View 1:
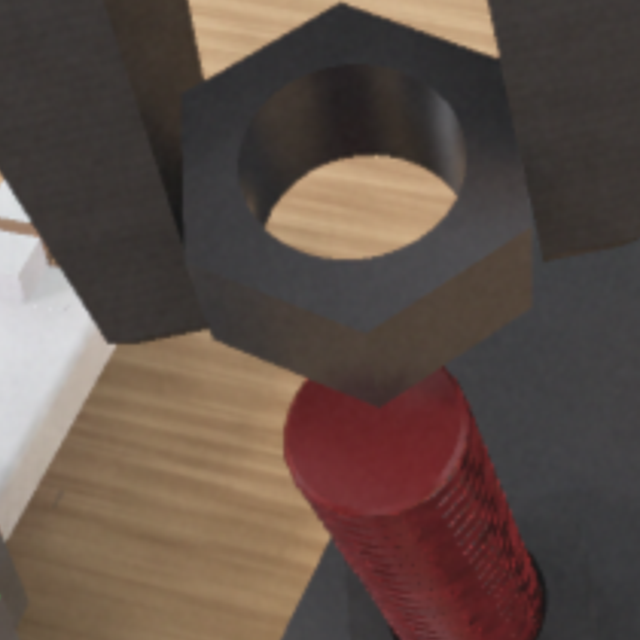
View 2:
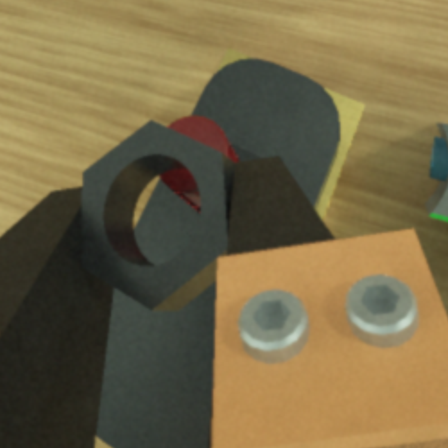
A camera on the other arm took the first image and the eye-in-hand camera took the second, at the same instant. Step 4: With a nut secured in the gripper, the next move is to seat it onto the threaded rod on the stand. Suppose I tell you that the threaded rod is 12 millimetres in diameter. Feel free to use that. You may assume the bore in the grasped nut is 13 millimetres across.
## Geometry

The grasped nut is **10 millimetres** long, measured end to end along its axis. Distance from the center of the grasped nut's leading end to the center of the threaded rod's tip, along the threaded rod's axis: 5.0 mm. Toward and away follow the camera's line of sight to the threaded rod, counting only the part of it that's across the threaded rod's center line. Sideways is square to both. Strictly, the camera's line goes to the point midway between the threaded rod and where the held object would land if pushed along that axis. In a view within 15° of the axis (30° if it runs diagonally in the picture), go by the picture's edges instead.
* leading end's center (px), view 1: (366, 245)
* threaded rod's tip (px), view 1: (373, 425)
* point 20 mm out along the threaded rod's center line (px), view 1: (297, 279)
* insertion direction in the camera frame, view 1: [0.13, 0.47, 0.87]
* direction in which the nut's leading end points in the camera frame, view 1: [0.01, 0.49, 0.87]
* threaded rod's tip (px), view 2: (190, 152)
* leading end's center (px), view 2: (177, 217)
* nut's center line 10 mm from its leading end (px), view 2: (151, 208)
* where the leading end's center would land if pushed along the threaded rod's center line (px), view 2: (184, 222)
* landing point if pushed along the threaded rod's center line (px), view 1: (382, 281)
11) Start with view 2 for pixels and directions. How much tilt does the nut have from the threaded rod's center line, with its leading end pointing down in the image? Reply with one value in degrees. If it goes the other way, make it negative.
-1
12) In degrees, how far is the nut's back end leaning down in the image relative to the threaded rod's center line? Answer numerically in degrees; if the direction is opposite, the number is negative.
1
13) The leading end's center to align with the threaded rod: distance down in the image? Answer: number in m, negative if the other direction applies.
-0.010
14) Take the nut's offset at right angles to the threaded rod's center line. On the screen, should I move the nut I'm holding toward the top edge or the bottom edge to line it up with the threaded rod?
top
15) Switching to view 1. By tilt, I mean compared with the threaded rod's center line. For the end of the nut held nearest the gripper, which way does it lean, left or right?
right
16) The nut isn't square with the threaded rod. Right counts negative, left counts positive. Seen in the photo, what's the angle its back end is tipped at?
-7°
